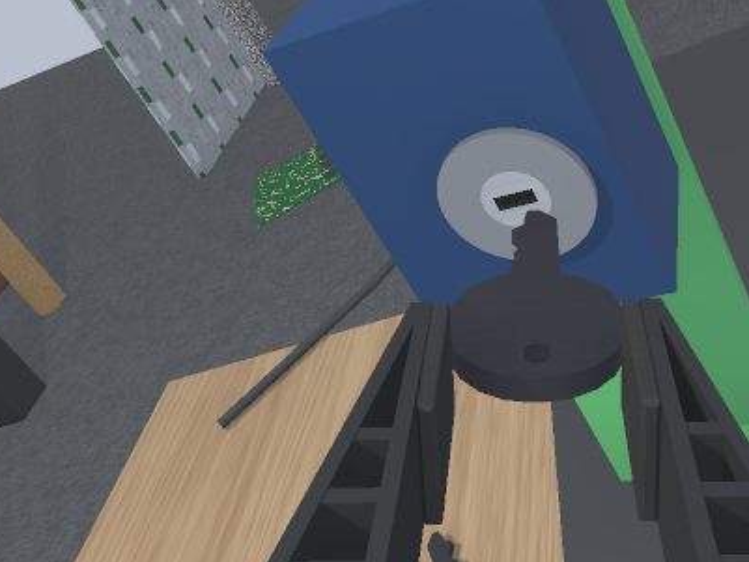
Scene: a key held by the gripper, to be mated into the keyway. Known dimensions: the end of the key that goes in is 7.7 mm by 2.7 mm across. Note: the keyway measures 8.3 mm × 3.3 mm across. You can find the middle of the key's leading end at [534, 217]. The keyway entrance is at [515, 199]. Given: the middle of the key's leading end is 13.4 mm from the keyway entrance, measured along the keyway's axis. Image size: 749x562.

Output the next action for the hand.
Swing the key's rear end 6.4 degrees to the left and 14.6 degrees away from the viewer, pivoting on its leading end. Twist it 21.6 degrees anticlockwise, as seen from its rear end. Move the key 4 mm to the left and 9 mm away from the viewer. Then push it straight in.
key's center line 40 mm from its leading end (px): [537, 364]
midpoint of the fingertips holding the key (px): [536, 354]
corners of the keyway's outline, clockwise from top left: [492, 198], [531, 188], [538, 201], [499, 211]
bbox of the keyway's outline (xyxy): [492, 188, 538, 211]
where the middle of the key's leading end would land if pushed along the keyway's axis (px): [544, 169]
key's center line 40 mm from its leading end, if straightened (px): [489, 413]
